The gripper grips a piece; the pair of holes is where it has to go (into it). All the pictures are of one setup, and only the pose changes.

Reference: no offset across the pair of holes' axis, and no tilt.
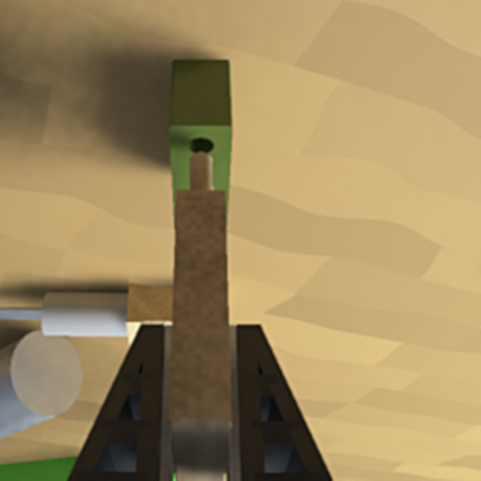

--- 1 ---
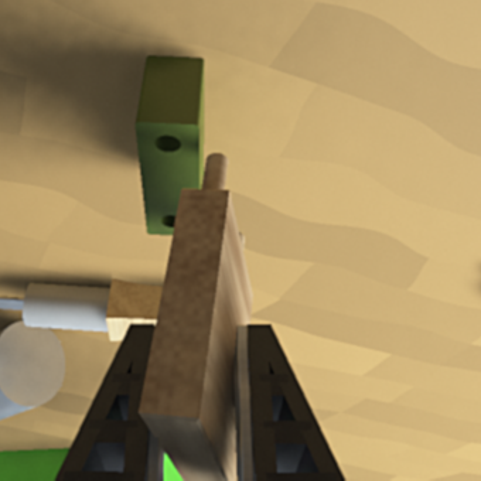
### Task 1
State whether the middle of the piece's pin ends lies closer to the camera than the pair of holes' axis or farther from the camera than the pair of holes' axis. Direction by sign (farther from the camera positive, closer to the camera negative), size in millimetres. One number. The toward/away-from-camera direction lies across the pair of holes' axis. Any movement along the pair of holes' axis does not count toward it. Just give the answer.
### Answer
0.8
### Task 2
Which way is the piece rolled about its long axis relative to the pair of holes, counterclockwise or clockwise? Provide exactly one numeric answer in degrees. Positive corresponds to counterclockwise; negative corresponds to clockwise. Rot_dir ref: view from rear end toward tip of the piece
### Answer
9
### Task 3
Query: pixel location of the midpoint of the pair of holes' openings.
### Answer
[170, 185]
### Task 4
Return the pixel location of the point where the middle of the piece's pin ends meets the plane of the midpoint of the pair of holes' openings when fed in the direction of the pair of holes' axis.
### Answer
[227, 192]

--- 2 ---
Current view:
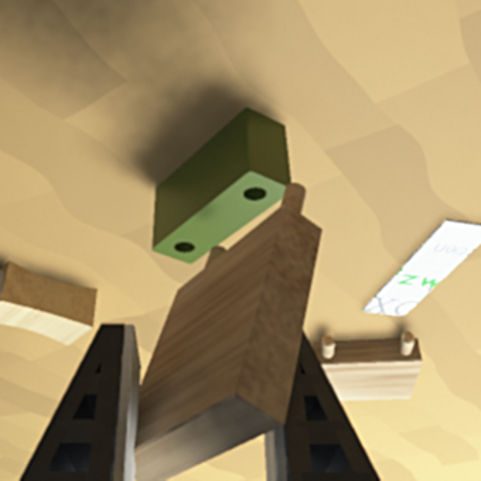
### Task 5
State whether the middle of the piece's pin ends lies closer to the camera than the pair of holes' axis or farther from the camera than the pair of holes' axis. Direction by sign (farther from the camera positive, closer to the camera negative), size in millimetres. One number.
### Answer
-10.0
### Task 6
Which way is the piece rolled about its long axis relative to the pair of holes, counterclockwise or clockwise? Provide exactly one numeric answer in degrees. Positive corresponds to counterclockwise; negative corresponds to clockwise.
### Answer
3
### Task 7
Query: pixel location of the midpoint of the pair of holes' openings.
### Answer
[217, 222]
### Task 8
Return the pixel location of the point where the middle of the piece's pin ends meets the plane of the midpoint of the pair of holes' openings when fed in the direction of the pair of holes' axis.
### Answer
[254, 195]

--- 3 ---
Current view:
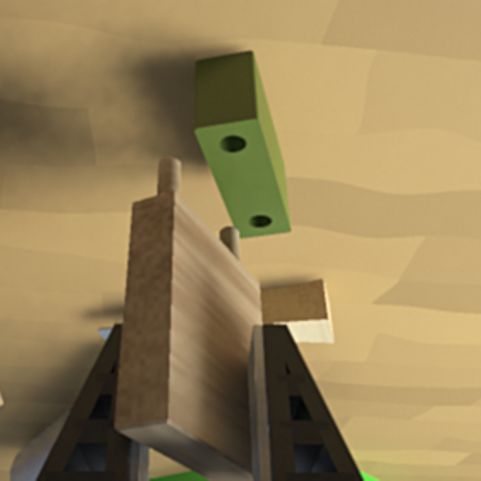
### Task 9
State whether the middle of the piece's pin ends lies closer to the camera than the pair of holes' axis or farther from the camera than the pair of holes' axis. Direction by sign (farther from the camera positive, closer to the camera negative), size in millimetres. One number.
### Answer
3.7
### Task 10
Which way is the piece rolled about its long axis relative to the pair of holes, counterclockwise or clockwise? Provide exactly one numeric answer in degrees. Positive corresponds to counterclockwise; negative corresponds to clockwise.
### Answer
12
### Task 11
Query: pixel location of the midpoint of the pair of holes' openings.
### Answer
[247, 185]
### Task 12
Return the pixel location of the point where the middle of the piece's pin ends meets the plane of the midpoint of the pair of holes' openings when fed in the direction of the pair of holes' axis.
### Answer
[201, 197]

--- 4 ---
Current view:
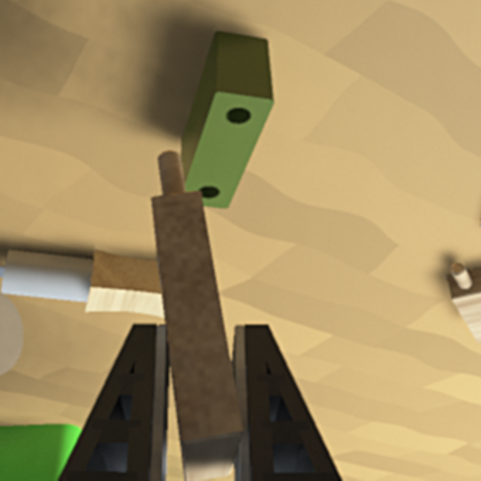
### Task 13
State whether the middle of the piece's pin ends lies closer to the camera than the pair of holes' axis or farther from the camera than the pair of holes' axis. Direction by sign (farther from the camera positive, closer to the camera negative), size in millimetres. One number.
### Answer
-3.2
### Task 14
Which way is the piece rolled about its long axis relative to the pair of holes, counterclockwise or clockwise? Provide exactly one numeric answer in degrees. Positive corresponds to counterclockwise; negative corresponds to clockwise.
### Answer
12
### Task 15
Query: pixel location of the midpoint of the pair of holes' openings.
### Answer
[222, 156]
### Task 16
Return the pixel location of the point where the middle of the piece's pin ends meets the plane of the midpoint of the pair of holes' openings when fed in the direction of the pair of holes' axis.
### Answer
[172, 146]

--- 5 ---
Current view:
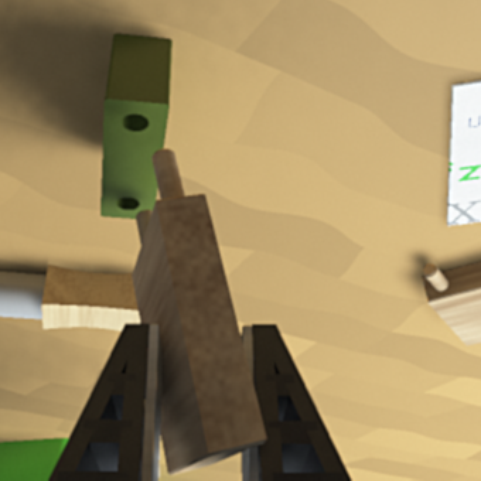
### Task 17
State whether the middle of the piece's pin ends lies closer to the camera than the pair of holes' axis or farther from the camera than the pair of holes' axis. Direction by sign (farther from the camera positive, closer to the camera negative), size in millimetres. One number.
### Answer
-1.6
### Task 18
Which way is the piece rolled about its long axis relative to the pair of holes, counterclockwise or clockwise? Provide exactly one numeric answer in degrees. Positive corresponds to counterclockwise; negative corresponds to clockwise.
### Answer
-2
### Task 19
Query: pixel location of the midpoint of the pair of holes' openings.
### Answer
[131, 166]
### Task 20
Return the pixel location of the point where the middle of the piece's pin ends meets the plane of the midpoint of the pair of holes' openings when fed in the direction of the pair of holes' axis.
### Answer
[154, 162]

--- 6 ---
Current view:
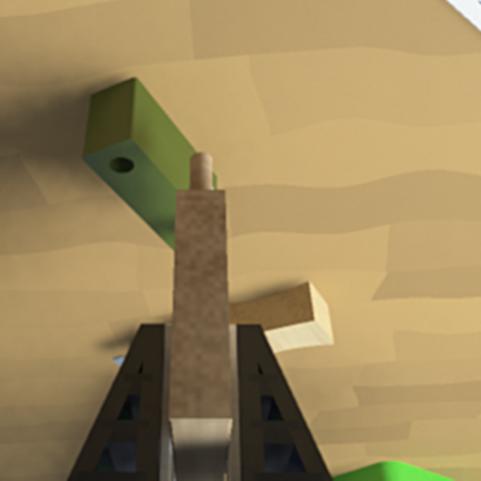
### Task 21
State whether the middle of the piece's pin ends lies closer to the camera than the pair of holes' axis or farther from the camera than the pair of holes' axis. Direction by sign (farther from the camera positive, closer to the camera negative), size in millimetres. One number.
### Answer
-5.7
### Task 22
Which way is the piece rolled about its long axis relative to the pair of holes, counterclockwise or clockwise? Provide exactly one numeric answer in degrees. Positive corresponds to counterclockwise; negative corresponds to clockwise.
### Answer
-28
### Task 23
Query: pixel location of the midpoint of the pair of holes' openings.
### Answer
[155, 201]
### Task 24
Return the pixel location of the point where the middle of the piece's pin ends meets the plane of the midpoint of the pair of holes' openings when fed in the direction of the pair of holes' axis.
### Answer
[200, 184]

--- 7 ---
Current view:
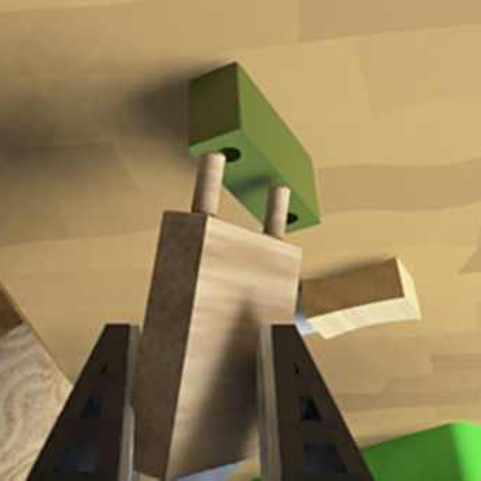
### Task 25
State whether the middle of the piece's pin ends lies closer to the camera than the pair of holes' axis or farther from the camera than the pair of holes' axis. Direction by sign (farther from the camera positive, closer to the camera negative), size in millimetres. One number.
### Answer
-15.1
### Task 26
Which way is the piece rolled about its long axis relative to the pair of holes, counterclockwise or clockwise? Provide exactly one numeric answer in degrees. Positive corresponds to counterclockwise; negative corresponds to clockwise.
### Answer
-1
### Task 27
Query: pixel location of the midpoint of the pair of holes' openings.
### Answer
[259, 188]
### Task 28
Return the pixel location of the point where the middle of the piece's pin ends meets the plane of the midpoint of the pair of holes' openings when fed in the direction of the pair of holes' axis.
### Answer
[247, 144]
